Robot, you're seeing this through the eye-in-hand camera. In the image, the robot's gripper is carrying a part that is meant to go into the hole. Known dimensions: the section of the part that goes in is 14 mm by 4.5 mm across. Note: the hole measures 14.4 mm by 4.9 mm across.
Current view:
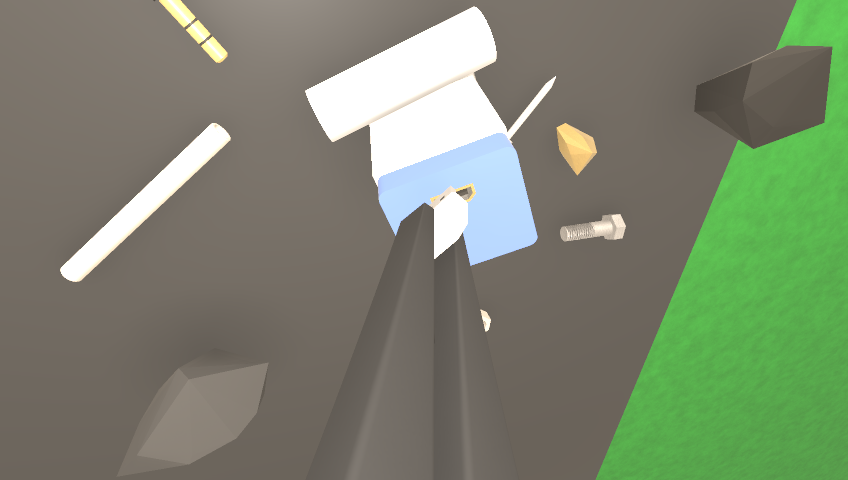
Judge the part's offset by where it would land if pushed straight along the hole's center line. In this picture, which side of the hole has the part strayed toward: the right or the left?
It has strayed toward the left.
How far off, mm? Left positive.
4.7 mm
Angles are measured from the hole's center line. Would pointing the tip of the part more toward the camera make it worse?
No
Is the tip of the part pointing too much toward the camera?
No
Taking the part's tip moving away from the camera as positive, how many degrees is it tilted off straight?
5°
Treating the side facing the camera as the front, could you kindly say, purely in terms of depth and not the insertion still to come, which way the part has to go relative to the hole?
Toward the back
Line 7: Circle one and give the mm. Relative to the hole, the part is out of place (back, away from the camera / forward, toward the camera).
Forward, toward the camera, 4.4 mm
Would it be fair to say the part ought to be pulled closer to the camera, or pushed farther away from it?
pushed
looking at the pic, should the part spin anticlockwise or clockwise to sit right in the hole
clockwise
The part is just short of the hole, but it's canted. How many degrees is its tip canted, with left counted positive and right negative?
-10°
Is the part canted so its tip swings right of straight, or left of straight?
Right
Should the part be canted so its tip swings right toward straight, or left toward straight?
Left
